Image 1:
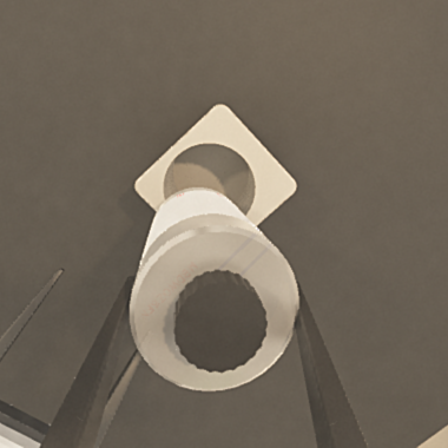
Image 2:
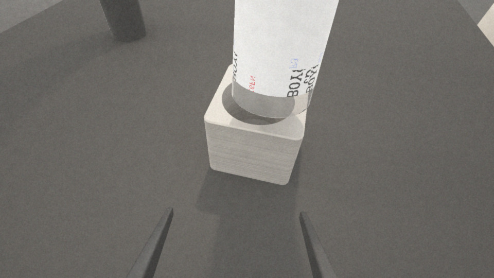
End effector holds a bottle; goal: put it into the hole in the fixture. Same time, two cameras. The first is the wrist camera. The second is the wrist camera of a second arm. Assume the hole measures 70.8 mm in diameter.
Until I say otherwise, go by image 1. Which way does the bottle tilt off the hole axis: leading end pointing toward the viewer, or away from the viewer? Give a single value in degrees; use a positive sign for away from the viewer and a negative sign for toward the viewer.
8
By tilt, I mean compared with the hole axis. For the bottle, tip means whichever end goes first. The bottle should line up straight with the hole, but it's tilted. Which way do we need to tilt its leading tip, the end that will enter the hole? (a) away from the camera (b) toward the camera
b
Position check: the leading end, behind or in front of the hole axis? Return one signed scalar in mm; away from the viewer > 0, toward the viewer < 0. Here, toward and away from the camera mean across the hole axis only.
26.3
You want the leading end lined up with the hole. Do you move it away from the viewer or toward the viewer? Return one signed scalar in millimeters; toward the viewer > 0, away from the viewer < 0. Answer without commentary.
26.3
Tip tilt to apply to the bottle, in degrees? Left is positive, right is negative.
-6°
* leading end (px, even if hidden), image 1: (197, 231)
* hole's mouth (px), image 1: (209, 189)
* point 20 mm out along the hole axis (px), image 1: (208, 195)
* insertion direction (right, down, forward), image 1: [-0.03, -0.19, 0.98]
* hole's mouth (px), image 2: (258, 98)
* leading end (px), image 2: (270, 96)
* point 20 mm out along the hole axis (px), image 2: (260, 81)
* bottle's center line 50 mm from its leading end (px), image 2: (280, 33)
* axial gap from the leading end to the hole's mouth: 24.3 mm
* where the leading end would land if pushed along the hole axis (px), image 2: (267, 117)
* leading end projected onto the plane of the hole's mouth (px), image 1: (199, 220)
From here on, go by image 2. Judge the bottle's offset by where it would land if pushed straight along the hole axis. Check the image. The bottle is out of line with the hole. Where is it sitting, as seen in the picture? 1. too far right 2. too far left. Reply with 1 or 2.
1
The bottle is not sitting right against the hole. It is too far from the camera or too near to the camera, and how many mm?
Too near to the camera, by 24.5 mm.
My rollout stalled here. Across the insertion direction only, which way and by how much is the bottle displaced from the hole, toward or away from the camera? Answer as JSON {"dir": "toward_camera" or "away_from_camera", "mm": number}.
{"dir": "toward_camera", "mm": 24.5}
